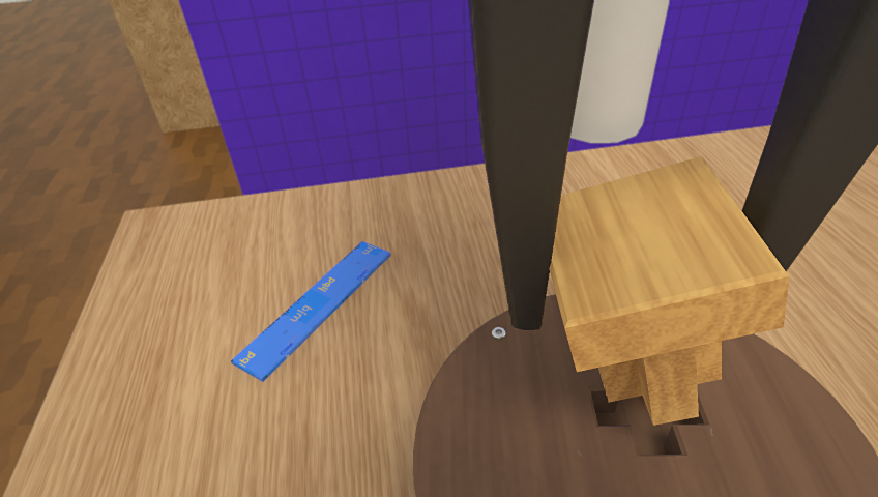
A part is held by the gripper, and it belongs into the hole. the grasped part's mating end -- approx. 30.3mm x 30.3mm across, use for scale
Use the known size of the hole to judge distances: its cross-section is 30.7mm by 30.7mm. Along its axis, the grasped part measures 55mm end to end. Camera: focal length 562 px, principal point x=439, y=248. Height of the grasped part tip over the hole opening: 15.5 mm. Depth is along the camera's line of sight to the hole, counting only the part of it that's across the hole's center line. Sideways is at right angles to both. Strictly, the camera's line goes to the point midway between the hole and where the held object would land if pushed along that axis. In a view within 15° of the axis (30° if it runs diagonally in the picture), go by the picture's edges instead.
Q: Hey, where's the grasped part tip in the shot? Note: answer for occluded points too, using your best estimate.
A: x=657, y=373
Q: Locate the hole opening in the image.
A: x=646, y=405
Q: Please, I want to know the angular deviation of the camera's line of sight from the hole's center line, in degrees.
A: 37.1°
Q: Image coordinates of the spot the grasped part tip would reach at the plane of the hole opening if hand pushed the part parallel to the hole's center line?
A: x=646, y=405
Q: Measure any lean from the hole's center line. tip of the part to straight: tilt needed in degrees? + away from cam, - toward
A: -8.4°
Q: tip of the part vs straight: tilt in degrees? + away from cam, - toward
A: +8.4°
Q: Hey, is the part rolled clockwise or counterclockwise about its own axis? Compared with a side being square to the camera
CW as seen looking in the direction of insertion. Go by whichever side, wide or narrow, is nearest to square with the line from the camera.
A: Counterclockwise
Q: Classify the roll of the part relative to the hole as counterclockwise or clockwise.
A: Counterclockwise
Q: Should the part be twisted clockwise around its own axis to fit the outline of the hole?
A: Yes
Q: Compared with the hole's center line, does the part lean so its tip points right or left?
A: Right
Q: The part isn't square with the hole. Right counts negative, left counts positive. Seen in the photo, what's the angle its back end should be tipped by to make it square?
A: -13.3°
